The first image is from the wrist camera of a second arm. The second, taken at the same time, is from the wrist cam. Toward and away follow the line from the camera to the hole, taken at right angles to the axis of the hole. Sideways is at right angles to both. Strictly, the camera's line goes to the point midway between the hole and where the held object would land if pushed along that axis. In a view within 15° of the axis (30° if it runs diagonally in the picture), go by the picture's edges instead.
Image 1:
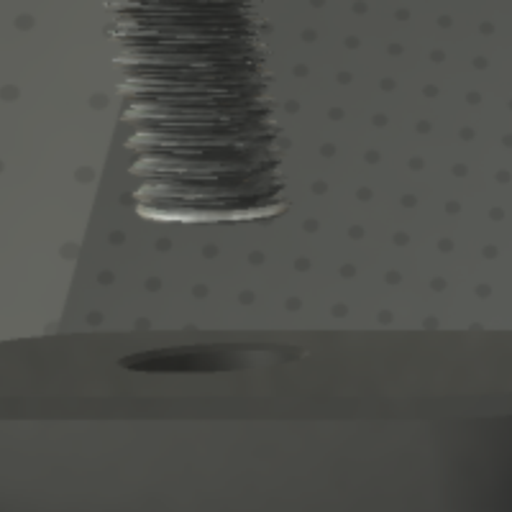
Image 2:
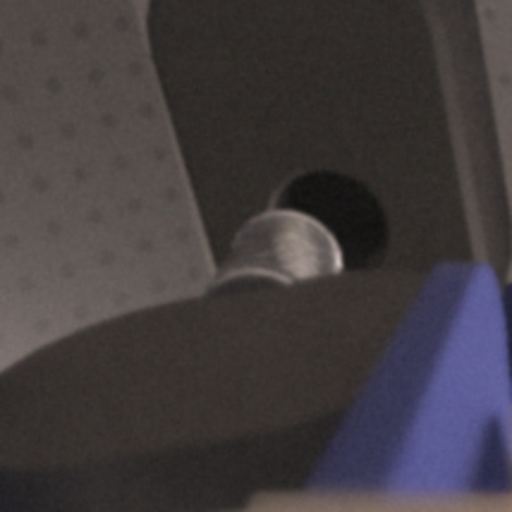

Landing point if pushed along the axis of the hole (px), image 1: (234, 353)
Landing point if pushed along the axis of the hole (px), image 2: (312, 219)
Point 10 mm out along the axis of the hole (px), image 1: (187, 164)
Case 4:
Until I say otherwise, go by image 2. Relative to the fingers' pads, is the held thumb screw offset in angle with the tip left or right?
Left
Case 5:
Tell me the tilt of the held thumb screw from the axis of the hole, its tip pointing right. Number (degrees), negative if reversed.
-3
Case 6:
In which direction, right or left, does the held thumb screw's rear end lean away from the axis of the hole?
Right
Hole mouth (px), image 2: (329, 226)
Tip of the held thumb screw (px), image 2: (288, 258)
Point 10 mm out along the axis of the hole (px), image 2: (297, 279)
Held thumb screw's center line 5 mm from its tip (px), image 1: (201, 114)
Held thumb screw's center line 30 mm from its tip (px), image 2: (193, 469)
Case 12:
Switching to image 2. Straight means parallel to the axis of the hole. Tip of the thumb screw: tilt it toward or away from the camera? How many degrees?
Toward, 5°
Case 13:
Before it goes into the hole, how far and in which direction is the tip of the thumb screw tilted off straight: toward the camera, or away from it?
5° away from the camera
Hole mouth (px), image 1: (214, 356)
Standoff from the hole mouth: 7.5 mm
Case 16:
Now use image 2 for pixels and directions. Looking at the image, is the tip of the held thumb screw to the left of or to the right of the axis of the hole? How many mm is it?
Left, 1.3 mm
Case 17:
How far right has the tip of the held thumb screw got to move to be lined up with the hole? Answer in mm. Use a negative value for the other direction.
1.3
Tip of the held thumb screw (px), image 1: (216, 212)
